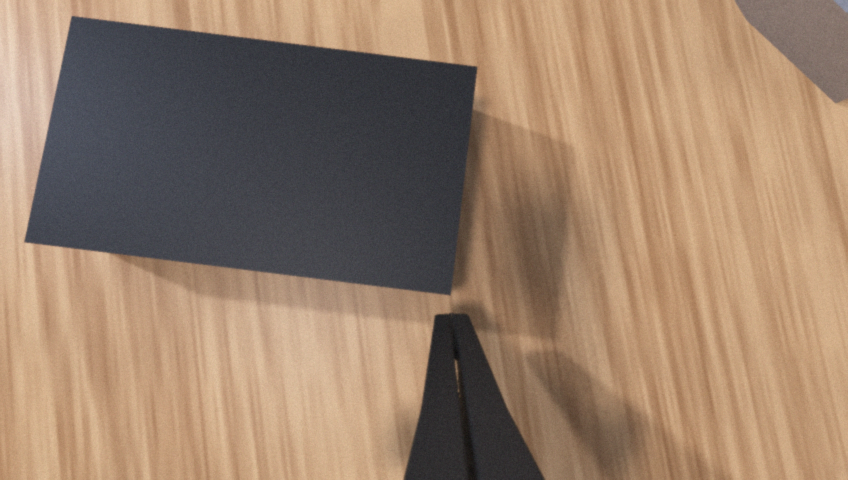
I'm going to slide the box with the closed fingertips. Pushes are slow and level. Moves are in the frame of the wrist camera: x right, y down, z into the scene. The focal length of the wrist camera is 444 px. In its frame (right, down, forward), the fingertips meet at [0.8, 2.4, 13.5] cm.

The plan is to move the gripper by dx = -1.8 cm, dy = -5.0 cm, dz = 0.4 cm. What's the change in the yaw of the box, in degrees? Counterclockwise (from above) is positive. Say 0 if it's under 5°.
27
